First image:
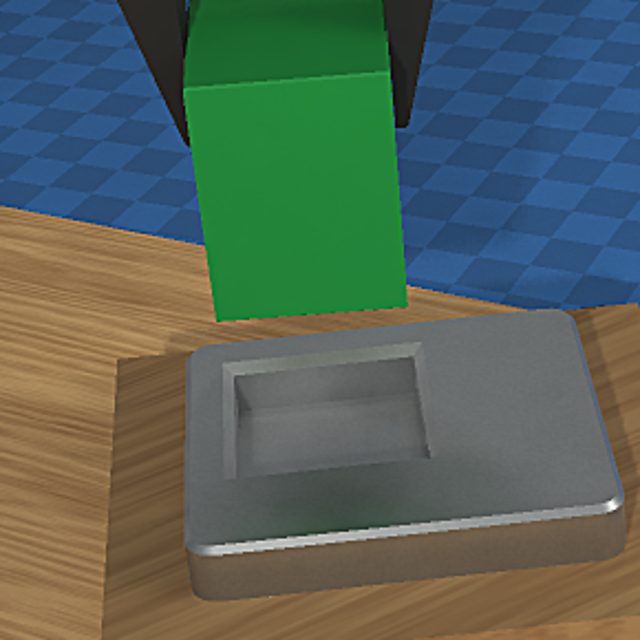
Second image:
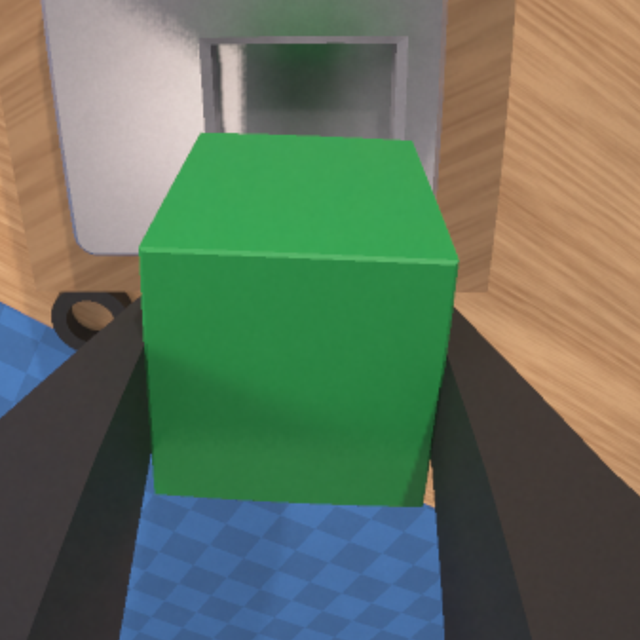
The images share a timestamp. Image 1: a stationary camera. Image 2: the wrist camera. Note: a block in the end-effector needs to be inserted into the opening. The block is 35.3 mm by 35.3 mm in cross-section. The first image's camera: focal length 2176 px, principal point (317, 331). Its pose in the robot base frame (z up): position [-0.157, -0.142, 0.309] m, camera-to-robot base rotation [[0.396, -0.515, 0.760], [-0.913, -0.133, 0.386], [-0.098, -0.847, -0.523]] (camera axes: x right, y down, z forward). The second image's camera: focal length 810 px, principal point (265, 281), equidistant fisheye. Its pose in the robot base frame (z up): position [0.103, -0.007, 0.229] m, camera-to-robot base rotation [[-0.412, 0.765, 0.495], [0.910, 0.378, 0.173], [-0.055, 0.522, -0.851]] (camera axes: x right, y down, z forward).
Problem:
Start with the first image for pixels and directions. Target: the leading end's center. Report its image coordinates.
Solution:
(310, 259)
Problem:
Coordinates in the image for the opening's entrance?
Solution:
(327, 407)
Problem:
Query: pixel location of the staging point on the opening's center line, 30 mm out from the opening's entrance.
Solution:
(311, 274)
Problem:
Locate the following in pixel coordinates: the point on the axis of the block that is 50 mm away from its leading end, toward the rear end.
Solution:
(285, 30)
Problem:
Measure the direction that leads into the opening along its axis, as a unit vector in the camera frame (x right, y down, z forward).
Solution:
[0.10, 0.85, 0.52]
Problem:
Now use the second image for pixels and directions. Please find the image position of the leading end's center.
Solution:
(302, 233)
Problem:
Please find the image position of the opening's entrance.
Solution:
(304, 133)
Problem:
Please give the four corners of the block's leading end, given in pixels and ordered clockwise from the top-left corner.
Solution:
(203, 134), (409, 142), (393, 324), (205, 316)
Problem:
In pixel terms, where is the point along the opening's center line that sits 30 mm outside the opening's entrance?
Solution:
(302, 196)
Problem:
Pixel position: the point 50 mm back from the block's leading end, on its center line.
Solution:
(293, 390)
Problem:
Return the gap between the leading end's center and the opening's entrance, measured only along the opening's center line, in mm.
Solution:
29 mm
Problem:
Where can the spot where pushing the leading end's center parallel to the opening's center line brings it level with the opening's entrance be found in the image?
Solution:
(304, 167)
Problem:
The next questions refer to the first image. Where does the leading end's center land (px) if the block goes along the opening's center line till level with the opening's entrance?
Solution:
(325, 386)
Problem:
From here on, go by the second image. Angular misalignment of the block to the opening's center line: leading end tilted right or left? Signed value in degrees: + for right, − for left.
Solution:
1
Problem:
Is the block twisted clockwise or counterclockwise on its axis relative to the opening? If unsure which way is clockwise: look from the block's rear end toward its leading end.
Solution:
Clockwise
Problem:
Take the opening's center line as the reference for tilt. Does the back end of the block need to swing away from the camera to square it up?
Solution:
Yes
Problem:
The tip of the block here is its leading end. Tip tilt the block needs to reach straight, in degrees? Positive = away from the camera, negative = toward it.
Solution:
-6°
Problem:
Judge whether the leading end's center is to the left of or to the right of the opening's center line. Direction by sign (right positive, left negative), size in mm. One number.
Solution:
0
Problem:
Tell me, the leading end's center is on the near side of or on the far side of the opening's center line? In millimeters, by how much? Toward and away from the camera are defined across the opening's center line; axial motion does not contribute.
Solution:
Far side, 8 mm
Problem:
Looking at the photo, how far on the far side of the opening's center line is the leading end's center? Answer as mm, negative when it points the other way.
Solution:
8
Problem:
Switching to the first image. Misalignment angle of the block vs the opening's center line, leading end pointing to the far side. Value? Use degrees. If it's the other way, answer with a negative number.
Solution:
6
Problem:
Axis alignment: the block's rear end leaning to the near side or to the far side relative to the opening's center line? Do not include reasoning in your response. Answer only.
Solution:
Near side
